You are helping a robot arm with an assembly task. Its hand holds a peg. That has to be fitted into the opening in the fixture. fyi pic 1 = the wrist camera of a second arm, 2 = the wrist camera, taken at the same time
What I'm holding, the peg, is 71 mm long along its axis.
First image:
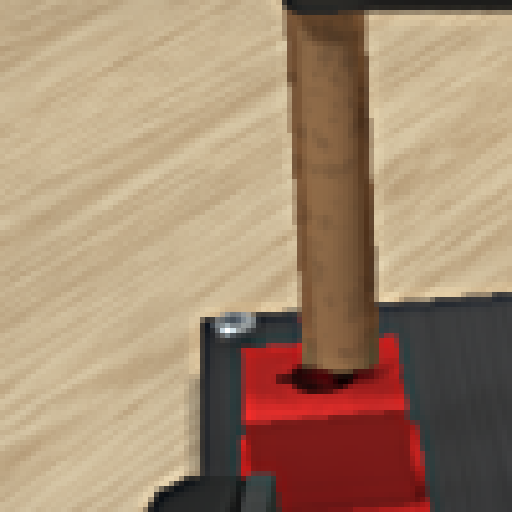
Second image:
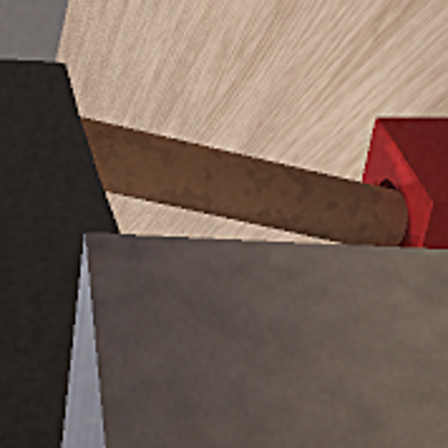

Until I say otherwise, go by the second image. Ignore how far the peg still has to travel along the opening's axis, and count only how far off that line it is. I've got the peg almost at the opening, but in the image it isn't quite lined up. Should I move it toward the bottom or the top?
top
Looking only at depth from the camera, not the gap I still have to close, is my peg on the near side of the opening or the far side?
It's on the near side.
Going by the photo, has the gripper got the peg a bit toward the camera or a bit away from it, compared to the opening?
A bit toward the camera, 3.3 mm.
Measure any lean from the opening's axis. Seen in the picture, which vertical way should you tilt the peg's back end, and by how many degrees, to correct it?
Down, 11°
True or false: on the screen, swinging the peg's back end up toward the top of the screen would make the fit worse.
True
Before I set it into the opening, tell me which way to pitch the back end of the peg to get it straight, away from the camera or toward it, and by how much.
Away from the camera by 12°
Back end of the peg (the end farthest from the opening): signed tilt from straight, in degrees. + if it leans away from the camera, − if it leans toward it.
-12°
